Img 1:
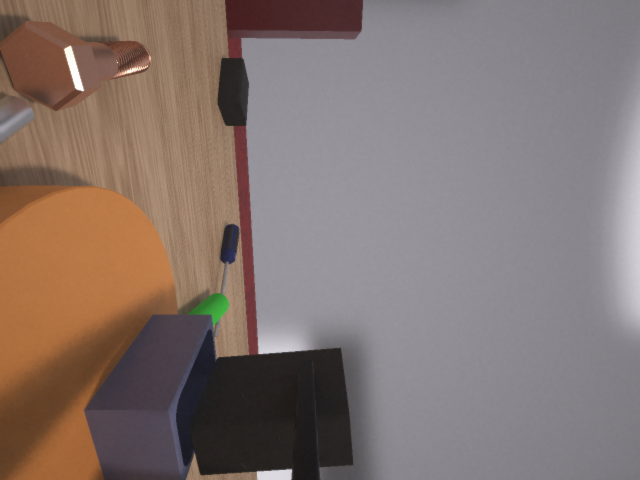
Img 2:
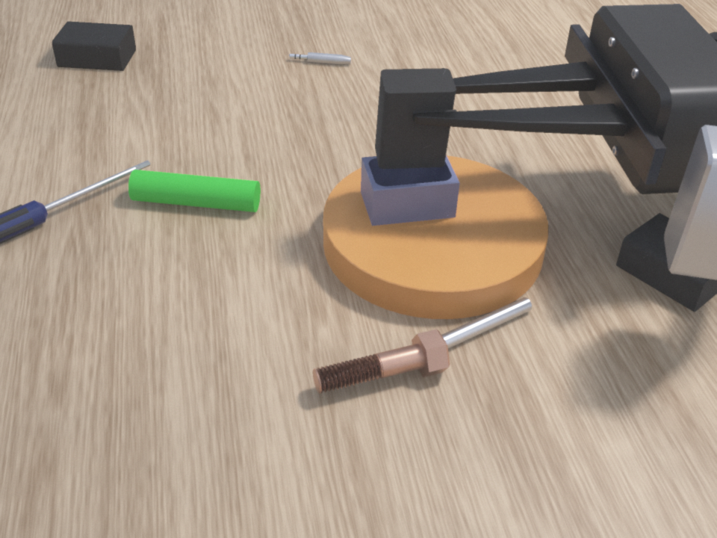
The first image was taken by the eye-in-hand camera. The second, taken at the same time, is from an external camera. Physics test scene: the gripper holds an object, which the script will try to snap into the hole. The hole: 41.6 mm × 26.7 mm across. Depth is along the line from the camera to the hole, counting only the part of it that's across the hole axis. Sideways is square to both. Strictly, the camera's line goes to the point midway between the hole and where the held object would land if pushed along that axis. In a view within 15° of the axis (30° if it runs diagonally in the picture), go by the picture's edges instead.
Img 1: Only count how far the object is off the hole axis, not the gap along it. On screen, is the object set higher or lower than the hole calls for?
lower
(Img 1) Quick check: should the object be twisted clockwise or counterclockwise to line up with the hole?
counterclockwise
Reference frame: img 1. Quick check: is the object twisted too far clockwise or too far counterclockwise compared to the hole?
clockwise
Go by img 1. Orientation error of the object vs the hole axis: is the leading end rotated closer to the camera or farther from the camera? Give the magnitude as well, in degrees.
4° farther
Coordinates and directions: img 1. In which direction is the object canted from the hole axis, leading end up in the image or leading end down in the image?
Down
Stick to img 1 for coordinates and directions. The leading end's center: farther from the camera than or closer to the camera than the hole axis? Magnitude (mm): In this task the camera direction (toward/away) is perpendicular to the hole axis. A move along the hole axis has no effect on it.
4.5 mm farther
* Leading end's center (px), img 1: (210, 410)
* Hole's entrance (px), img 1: (199, 390)
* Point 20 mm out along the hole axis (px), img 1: (257, 390)
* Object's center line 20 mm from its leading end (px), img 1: (267, 405)
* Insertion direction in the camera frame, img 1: [-1.00, 0.00, -0.01]
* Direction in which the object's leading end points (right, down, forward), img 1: [-1.00, 0.09, 0.03]
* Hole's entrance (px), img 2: (409, 169)
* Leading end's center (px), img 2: (409, 155)
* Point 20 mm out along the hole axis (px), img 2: (412, 137)
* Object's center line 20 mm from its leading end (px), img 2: (412, 125)
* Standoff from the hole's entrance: 3.5 mm
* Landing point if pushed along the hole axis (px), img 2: (409, 161)
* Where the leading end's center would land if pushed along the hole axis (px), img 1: (201, 410)
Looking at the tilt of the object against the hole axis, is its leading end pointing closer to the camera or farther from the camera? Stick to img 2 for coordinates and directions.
Farther
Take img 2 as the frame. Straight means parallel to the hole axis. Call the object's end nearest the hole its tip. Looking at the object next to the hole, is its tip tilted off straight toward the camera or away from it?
Its tip is tilted off away from the camera.
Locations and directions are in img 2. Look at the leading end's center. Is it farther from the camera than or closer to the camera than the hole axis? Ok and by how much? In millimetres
7.7 mm farther
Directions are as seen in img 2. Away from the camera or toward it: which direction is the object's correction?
Toward the camera.
